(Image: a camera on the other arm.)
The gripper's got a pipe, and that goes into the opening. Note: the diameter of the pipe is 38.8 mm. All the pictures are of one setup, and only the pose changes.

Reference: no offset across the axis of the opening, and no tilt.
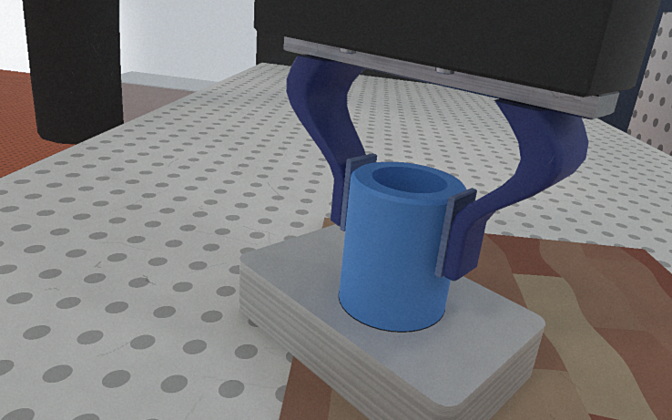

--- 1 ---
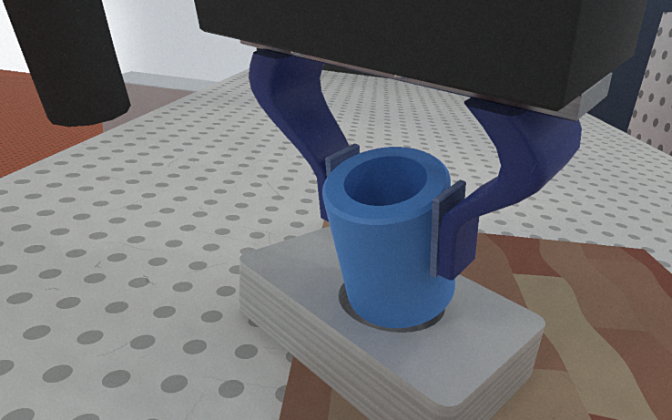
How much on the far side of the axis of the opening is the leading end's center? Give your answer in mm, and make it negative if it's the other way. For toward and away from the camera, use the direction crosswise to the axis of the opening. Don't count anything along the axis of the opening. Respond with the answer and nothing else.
-1

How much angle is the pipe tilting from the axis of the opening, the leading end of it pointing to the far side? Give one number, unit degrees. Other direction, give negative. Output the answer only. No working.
18.0
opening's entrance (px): (392, 298)
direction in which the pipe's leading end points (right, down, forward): [0.11, 0.79, 0.60]

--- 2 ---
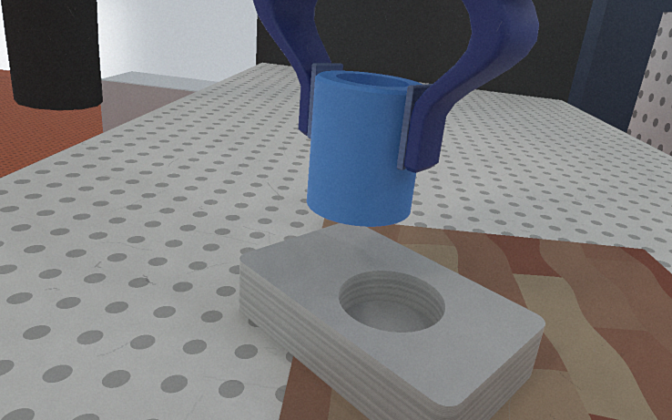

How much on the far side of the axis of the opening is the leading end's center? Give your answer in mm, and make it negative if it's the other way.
16

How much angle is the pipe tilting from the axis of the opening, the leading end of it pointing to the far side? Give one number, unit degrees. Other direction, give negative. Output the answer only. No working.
0.0
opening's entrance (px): (392, 298)
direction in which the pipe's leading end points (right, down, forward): [-0.12, 0.93, 0.35]

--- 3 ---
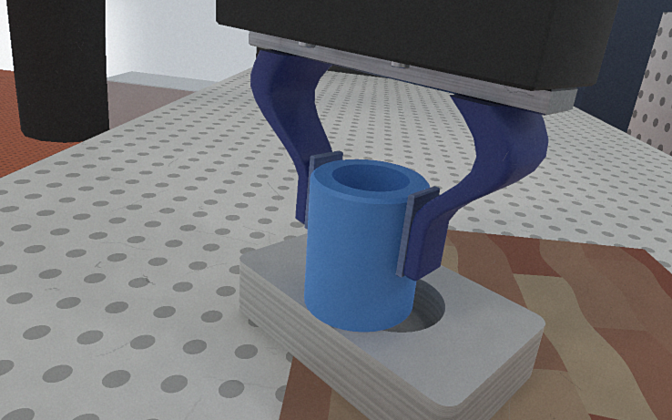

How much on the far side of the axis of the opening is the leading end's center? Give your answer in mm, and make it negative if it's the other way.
-3

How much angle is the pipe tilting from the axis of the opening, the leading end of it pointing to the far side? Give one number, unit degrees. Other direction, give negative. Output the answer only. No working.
0.7
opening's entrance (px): (392, 298)
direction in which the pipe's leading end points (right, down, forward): [-0.11, 0.93, 0.36]

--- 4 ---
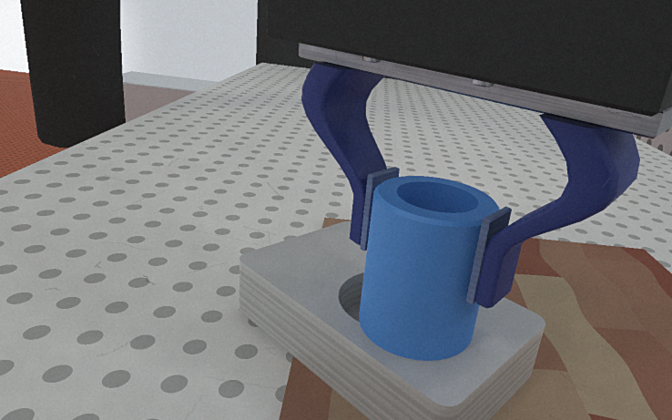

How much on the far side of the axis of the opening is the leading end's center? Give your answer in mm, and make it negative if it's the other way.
-12

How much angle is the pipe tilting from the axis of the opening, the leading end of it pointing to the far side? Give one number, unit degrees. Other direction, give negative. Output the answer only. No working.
0.0
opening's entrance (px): (392, 298)
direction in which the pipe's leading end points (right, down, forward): [-0.12, 0.93, 0.35]

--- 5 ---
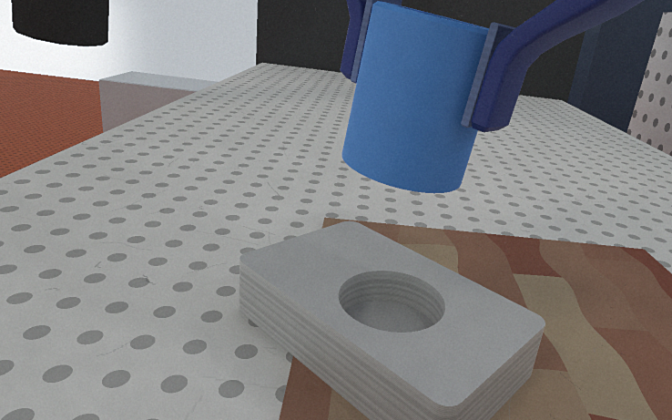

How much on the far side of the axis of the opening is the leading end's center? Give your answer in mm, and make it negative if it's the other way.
-5

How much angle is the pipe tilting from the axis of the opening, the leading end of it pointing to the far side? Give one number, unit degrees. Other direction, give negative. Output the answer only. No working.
1.1
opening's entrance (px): (392, 298)
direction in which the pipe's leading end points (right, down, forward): [-0.23, 0.90, 0.37]

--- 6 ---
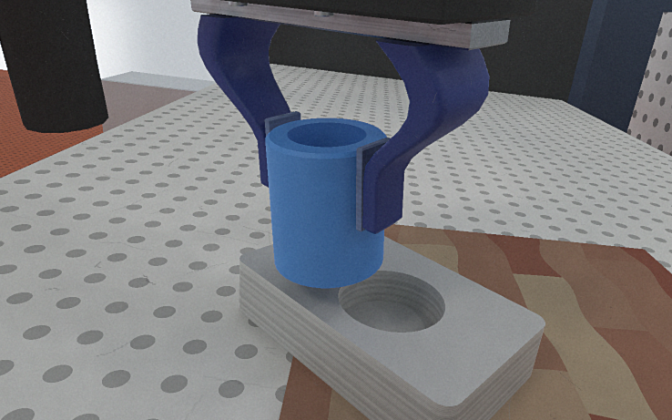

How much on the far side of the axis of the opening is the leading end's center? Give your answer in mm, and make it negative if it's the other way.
4

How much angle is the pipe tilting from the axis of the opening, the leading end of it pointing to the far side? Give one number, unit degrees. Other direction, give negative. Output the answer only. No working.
4.1
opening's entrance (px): (392, 298)
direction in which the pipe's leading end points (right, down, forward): [-0.04, 0.91, 0.42]
